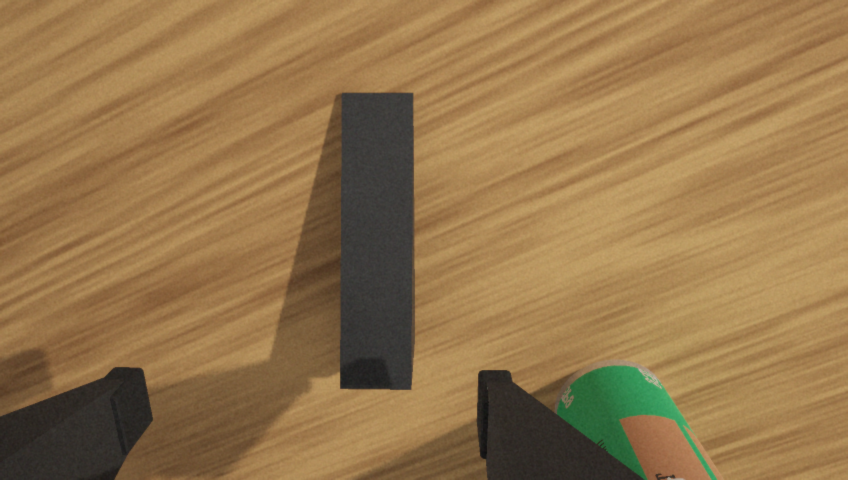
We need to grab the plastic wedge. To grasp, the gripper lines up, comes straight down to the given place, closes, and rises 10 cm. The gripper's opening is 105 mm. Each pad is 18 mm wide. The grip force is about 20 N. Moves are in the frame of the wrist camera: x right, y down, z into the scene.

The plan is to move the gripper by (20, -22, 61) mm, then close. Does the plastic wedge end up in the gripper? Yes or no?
Yes
